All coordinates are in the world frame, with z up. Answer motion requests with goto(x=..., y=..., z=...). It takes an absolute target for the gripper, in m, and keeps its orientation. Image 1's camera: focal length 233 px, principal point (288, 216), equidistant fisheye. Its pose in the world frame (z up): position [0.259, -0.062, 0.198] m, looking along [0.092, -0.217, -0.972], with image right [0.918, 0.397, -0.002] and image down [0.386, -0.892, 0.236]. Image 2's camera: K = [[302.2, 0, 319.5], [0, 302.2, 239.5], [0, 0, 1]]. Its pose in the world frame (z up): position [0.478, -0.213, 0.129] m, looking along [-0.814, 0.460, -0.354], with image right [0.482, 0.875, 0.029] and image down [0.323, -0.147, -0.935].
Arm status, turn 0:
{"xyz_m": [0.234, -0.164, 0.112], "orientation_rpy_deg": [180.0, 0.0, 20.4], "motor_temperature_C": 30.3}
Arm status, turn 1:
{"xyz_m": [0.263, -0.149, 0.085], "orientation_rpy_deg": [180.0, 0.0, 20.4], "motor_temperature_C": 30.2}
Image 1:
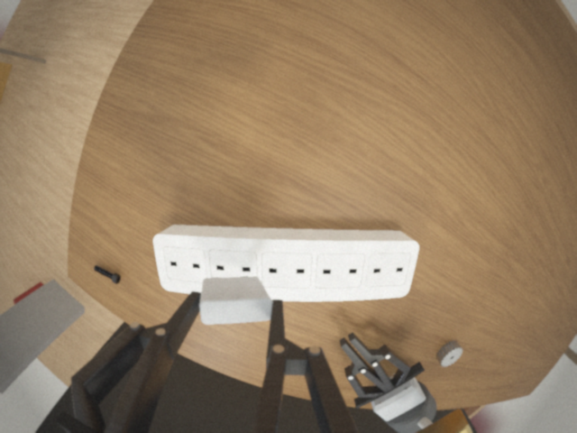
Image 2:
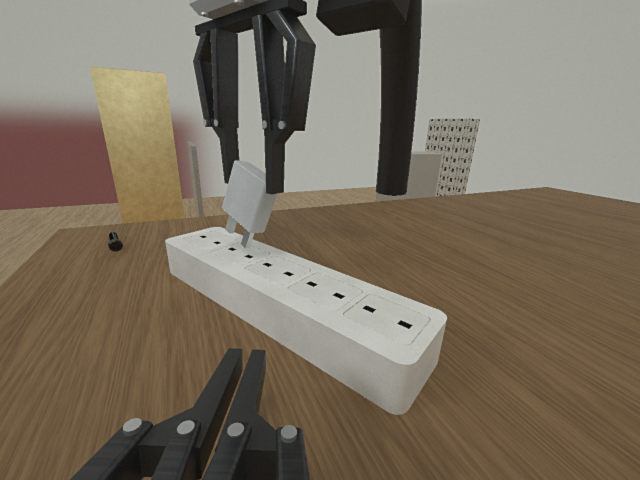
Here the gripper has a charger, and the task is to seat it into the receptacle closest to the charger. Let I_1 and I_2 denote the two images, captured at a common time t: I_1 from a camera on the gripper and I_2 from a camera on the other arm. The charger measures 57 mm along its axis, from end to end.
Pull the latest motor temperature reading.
30.2 C
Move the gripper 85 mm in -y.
goto(x=0.263, y=-0.234, z=0.085)
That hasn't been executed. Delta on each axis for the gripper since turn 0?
[0.029, 0.015, -0.027]
